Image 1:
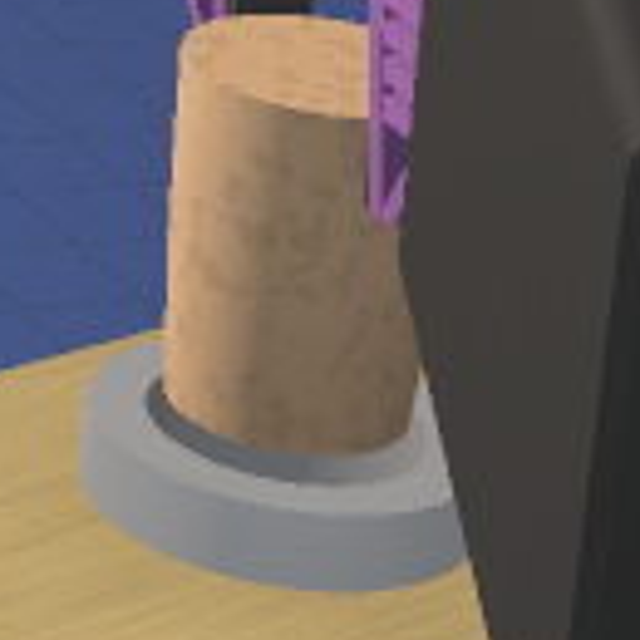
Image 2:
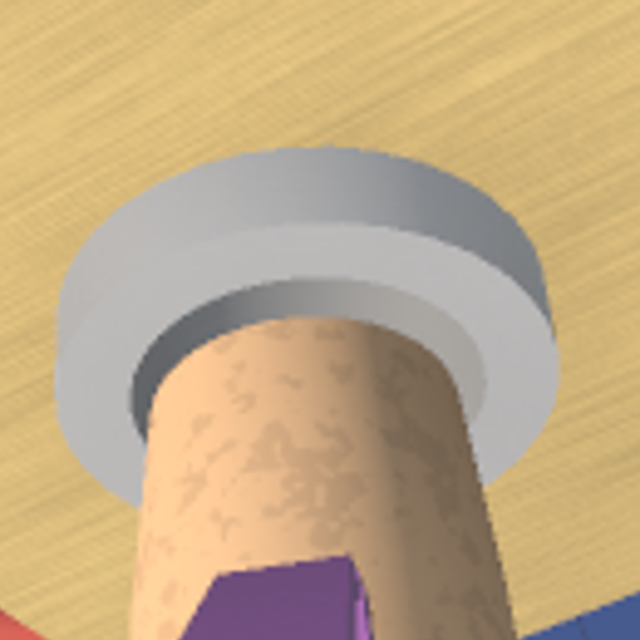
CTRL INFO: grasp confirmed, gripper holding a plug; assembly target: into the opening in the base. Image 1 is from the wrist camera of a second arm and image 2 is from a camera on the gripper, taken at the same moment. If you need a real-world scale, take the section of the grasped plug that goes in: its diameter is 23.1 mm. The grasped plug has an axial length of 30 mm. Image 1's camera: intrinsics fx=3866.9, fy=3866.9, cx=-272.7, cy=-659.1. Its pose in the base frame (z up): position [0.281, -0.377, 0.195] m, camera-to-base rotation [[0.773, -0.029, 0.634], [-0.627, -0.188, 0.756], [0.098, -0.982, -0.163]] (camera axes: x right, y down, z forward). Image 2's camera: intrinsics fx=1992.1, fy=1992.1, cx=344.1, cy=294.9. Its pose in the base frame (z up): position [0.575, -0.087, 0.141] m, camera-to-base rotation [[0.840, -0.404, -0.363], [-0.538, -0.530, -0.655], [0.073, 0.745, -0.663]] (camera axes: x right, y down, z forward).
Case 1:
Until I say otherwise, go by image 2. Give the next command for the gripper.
It's lined up and straight, so push it straight in.
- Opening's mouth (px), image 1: x=287, y=420
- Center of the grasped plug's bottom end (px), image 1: x=286, y=401
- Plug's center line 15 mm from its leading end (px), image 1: x=307, y=232
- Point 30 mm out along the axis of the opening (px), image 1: x=331, y=82
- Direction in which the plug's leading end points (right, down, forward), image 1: [-0.10, 0.98, 0.16]
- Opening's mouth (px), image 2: x=309, y=397
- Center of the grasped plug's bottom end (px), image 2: x=305, y=419
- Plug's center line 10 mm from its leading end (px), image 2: x=315, y=542
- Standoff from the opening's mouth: 2 mm
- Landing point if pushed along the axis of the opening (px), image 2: x=304, y=398
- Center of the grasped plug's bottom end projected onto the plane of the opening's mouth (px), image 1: x=283, y=420
